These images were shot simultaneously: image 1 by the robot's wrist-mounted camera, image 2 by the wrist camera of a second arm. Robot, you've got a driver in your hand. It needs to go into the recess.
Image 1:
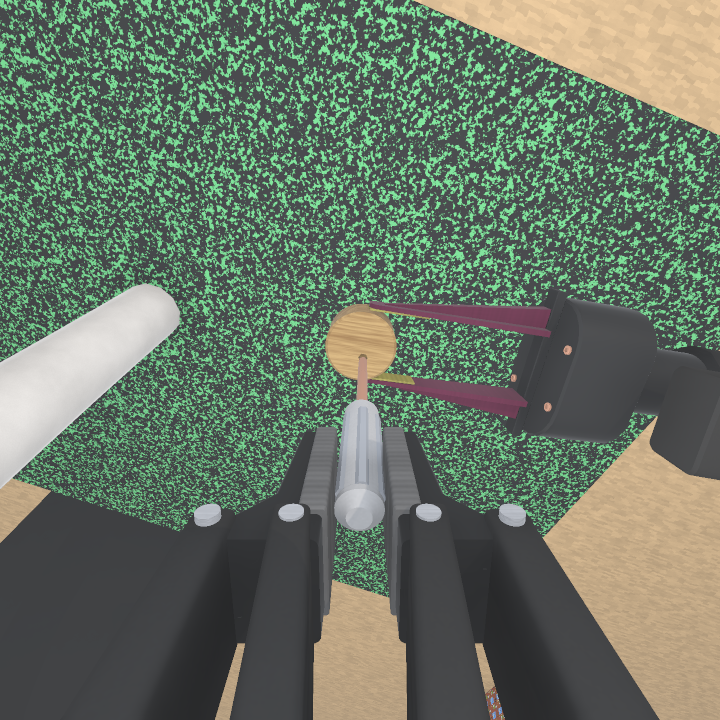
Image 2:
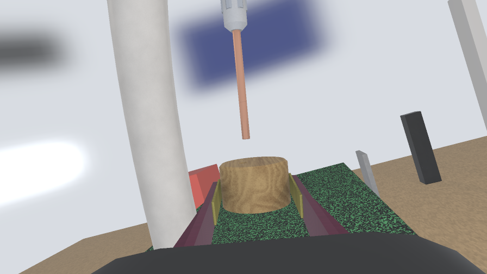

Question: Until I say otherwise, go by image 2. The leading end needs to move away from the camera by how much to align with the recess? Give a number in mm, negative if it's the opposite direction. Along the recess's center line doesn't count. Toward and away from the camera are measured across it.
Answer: -0.4
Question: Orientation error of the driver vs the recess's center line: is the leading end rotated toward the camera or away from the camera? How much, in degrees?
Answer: 0°
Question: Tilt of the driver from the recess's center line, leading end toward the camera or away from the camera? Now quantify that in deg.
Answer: 0°
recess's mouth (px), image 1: x=362, y=357
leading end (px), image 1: x=362, y=360
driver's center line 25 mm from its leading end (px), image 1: x=362, y=378
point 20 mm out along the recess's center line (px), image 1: x=362, y=370
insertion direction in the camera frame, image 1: [0.01, -0.32, 0.95]
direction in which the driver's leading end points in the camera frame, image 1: [0.01, -0.32, 0.95]
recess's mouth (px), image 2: x=243, y=162
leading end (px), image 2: x=246, y=139
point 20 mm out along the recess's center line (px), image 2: x=239, y=126
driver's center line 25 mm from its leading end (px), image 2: x=242, y=93
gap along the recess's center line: 12.8 mm
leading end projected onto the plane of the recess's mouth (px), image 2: x=248, y=162
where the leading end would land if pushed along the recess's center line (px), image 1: x=363, y=352
